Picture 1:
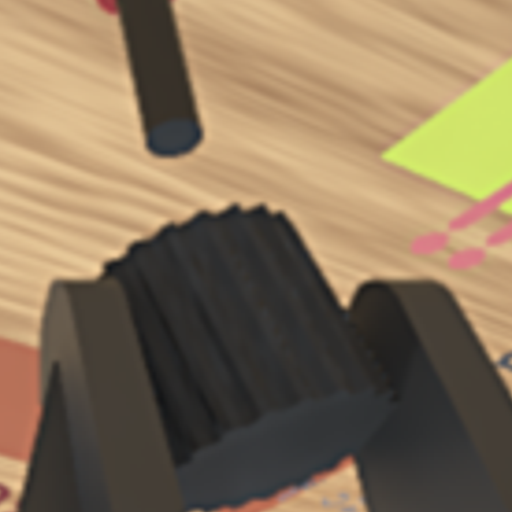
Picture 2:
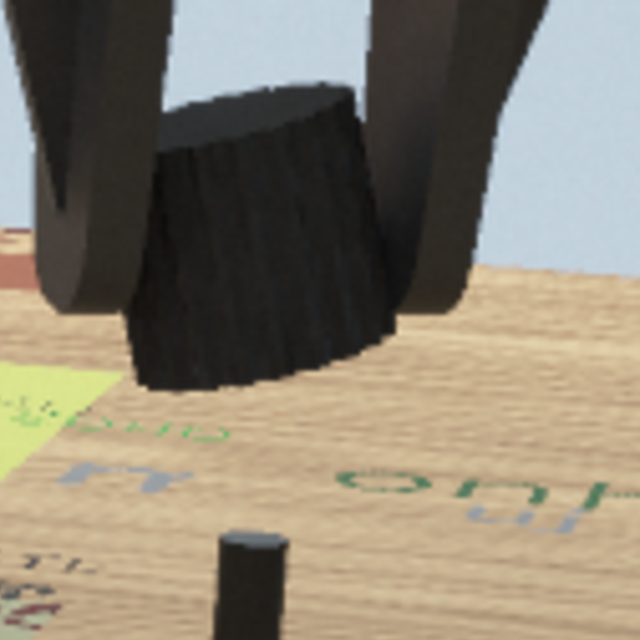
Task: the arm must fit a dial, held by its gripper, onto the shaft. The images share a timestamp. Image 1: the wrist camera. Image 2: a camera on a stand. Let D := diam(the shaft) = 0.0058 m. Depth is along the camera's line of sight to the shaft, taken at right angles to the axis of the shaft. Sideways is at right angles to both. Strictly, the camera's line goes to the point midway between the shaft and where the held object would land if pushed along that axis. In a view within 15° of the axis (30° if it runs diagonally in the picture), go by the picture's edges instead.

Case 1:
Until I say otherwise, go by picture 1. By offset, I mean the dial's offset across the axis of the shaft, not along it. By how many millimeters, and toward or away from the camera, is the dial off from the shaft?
2.6 mm away from the camera.

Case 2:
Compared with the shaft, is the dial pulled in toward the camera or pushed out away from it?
Pushed out

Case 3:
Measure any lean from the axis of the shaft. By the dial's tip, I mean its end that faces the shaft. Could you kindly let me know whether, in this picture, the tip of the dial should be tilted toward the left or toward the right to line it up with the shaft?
The tip should be tilted toward the right.

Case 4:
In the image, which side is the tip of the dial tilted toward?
Left

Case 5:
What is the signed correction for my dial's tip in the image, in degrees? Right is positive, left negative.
13°

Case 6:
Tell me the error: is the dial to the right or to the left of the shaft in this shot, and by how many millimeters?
To the left, 2.0 millimeters

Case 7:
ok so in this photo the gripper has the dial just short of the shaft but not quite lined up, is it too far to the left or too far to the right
too far to the left

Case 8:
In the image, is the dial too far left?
Yes

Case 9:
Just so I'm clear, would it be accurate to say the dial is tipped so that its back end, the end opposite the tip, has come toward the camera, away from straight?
No
